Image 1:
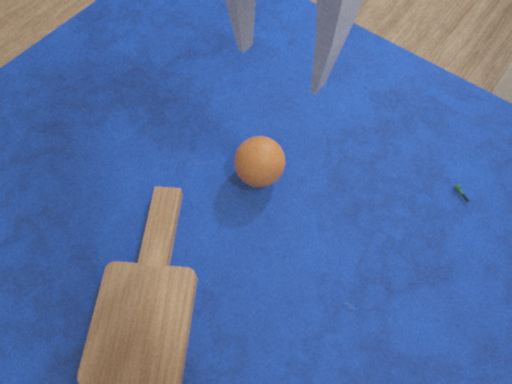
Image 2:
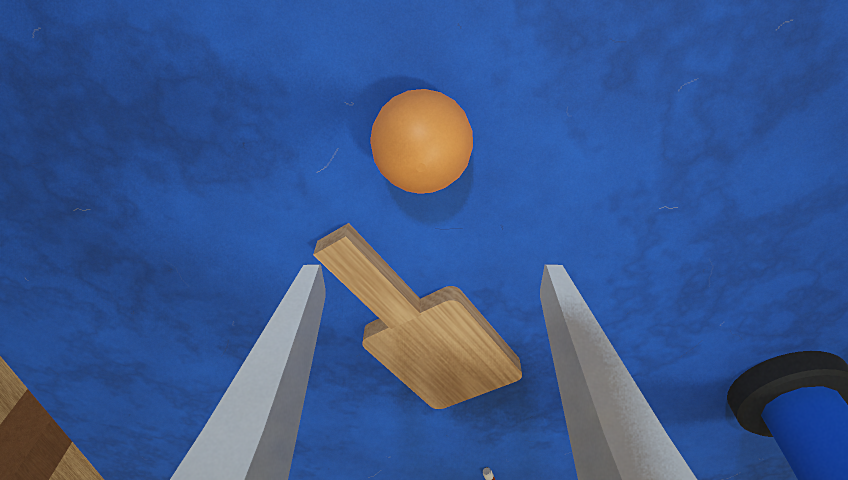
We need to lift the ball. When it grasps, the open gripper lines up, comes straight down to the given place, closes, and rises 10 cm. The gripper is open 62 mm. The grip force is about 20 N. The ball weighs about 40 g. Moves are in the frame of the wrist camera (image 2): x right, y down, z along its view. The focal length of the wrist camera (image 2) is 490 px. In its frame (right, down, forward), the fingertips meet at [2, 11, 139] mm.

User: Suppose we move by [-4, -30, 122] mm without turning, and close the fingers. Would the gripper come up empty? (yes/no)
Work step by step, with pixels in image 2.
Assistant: Open fingertips: [363, 203] and [479, 203]
Their height above the table: 29 mm
Way in: clear.
Between the pads: nothing. They close 3 mm to the side of it.
Answer: yes

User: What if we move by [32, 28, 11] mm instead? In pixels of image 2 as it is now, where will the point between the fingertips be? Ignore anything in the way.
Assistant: [537, 367]

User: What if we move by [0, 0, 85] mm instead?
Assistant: [429, 263]

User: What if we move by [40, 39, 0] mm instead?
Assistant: [574, 415]

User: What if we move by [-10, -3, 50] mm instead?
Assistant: [404, 261]

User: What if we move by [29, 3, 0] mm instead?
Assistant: [534, 286]

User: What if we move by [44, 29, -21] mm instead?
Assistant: [615, 405]

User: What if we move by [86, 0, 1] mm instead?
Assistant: [735, 277]

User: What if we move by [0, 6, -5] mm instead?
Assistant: [431, 302]
